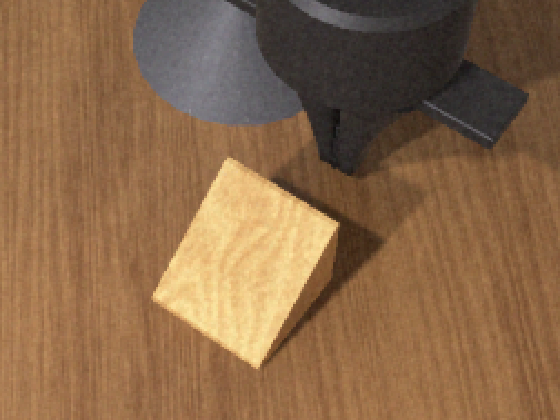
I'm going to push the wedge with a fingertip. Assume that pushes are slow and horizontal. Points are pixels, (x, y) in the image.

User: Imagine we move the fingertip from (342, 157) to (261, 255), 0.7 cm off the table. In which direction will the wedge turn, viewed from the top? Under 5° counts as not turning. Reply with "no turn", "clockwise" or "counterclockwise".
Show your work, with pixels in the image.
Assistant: In the image, it goes mostly down.
The center of mass is at (254, 258). Projected to the push's height, it's at (253, 267).
The push's line passes through the center of mass.
Pushing down, through the center of mass, slides it with almost no turn.
Answer: no turn
